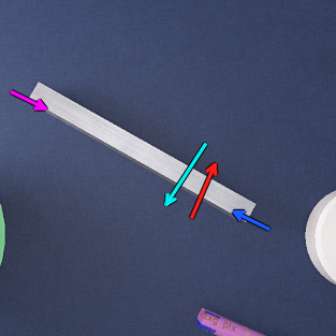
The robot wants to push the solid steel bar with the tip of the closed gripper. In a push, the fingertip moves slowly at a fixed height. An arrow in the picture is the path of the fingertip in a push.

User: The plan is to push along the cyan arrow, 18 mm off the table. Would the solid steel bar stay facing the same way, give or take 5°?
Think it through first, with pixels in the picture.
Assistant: The push goes from (205, 144) to (166, 203).
In the picture, it goes mostly down.
The center of mass is at (139, 152).
The push's line passes right of the center of mass.
Pushing down, right of the center of mass, turns it clockwise.
Answer: No
